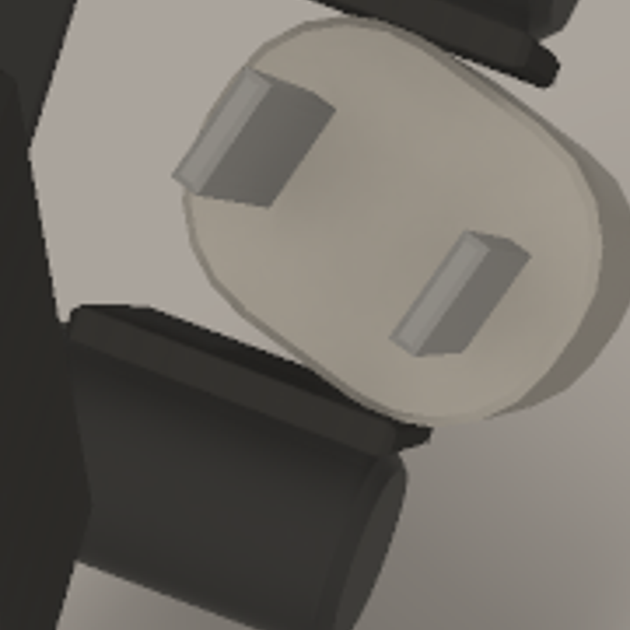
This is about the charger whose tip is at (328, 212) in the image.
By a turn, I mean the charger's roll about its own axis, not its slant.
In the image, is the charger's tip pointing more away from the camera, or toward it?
Toward
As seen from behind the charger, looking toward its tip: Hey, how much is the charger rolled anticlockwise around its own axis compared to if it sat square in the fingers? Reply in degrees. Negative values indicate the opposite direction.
+16
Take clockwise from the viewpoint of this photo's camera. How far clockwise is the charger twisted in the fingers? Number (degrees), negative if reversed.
+16
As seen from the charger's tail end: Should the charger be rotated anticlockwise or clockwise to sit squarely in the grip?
Clockwise
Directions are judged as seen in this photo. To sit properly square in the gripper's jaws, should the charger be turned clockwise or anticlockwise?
Anticlockwise
